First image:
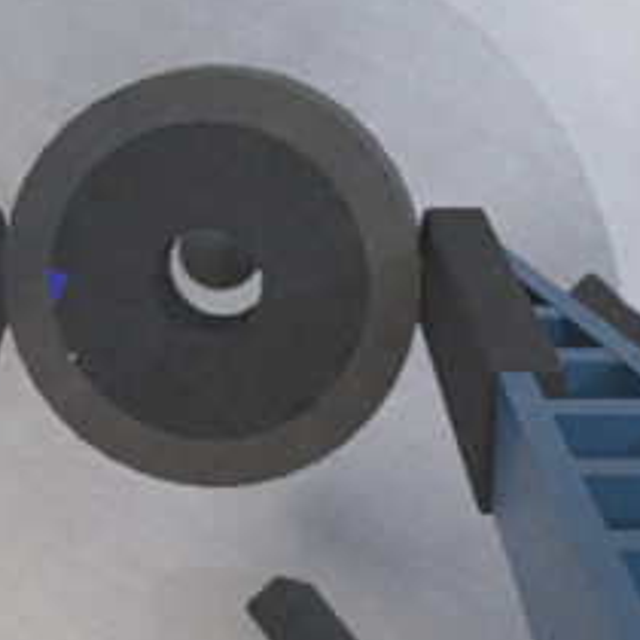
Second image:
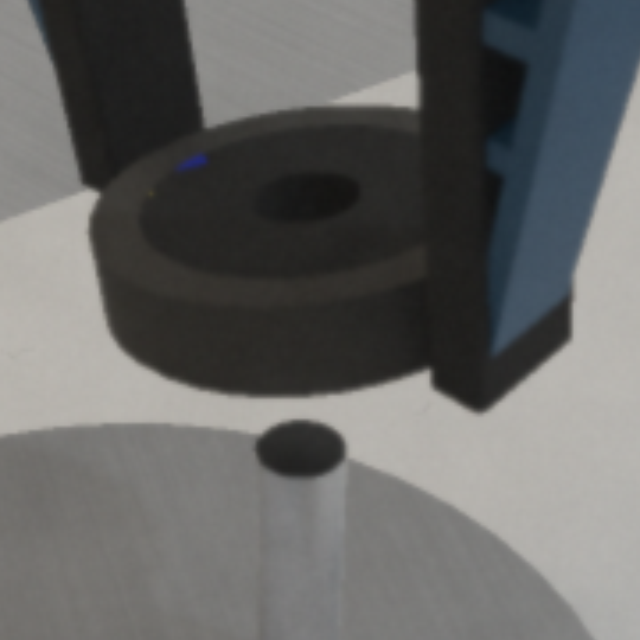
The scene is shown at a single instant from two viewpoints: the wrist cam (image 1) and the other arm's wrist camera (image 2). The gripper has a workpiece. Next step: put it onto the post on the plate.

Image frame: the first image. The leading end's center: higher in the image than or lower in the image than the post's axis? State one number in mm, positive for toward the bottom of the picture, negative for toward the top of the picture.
-1.9
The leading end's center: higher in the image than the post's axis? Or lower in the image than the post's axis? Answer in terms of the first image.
higher
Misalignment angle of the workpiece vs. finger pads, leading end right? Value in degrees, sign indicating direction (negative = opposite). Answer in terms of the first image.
+9
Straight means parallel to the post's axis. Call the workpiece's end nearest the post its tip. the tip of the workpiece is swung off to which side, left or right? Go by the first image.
right
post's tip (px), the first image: [220, 249]
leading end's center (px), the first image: [221, 264]
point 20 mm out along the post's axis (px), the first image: [222, 284]
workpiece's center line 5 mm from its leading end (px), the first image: [214, 273]
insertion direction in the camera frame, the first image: [-0.01, -0.13, 0.99]
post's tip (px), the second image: [300, 448]
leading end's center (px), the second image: [315, 289]
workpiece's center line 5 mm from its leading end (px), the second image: [310, 242]
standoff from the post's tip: 18.9 mm
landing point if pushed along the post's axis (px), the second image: [312, 440]
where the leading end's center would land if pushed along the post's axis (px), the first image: [219, 233]
